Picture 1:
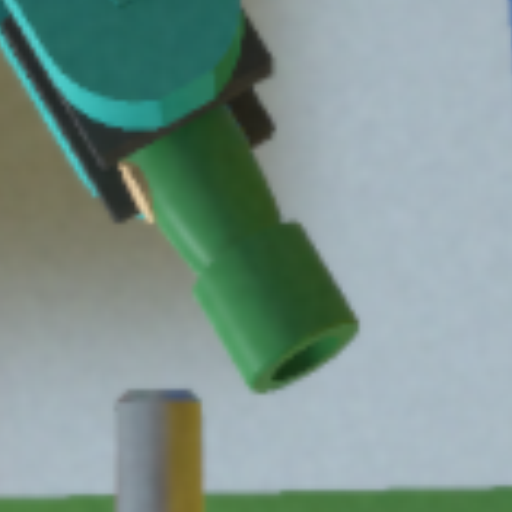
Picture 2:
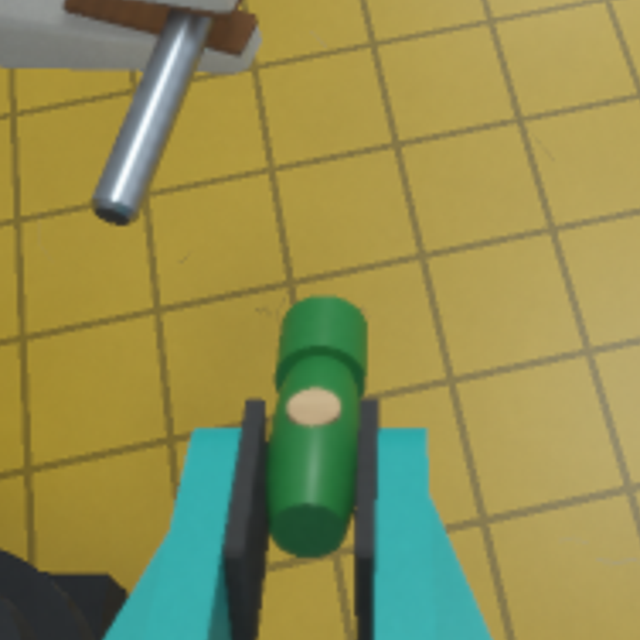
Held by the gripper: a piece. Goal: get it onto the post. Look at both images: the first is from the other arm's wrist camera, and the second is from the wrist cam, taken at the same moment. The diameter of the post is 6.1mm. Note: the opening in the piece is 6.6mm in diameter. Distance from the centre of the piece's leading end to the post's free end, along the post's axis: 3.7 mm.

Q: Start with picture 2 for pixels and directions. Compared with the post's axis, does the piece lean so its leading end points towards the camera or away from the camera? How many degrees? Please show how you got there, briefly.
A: If it were straight, the piece would be seen about 70° from end-on
It's seen about 39° from end-on
Its rear end leans 70 - 39 = 31° towards the camera, so its leading end points away from the camera
Final answer: 31° away

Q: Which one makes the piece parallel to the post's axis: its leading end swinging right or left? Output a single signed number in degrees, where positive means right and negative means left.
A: 4

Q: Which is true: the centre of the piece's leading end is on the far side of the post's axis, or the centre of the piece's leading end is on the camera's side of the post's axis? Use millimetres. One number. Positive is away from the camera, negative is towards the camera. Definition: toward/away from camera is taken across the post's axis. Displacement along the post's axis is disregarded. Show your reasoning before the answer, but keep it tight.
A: Picture 2: leading end at [324, 328], post at [111, 216]
Picture 1: leading end at [306, 359], post at [158, 390]
Let g be the gap along the axis, d the offset away from picture 2's camera, and s the offset to the right in picture 2
s ≈ 28.7 mm
In picture 2 it looks 3.6 mm out along the axis: 0.93 g + 0.37 d - 0.04 s = 3.6
In picture 1 it looks 12.4 mm across the axis (right is positive): 0.95 d + 0.31 s = 12.4
Solving: g = 3.6 mm, d = 3.7 mm
Final answer: 3.7
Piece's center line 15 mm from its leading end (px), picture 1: [217, 209]
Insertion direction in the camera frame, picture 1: [0.01, 0.99, 0.15]
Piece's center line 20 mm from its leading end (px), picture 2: [315, 444]
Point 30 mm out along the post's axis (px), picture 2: [14, 458]
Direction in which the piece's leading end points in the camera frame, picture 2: [0.00, -0.50, 0.86]
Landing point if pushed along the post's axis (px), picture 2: [332, 302]
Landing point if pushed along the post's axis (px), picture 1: [306, 403]
